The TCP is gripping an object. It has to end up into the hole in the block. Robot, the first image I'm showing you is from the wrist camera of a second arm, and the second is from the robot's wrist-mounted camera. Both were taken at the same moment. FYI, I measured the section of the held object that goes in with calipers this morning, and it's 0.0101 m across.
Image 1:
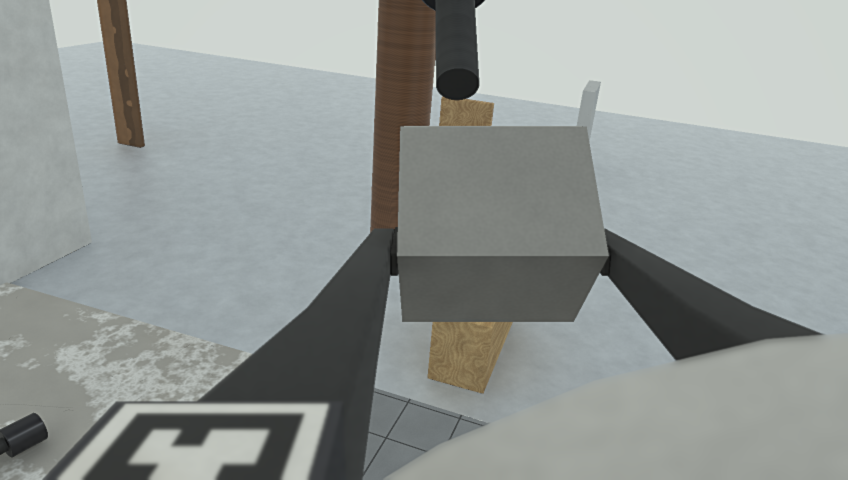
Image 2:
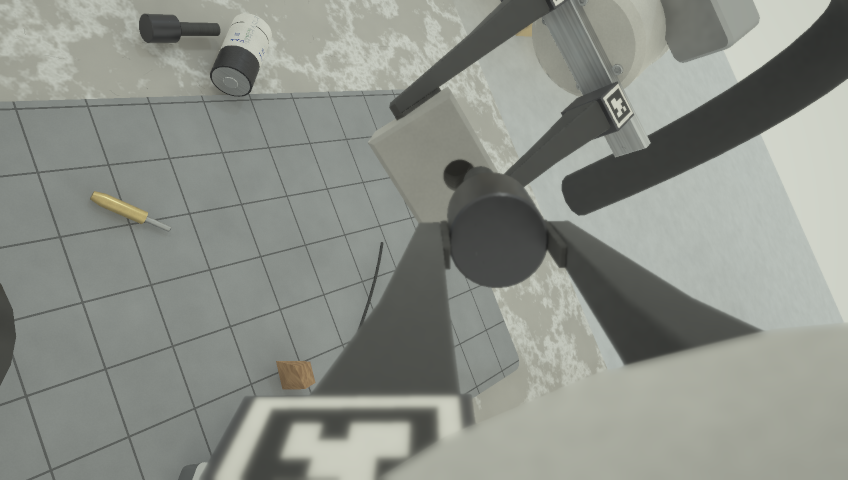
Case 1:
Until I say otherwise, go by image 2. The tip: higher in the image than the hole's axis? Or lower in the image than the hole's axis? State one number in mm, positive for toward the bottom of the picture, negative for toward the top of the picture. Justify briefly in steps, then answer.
Tip at [480, 183], hole at [459, 176]
Gap along the axis ≈ 16.4 mm
Pushed straight in, it lands at [476, 173]
Its miss has a component of 3.0 px toward the top of the picture
Scale that way ≈ 3.08 px/mm
Offset = 3.0 / 3.08 = 1.0 mm
Answer: -1.0
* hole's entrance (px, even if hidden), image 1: [466, 154]
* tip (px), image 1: [457, 84]
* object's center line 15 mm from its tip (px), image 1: [456, 40]
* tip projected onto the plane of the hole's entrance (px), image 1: [459, 140]
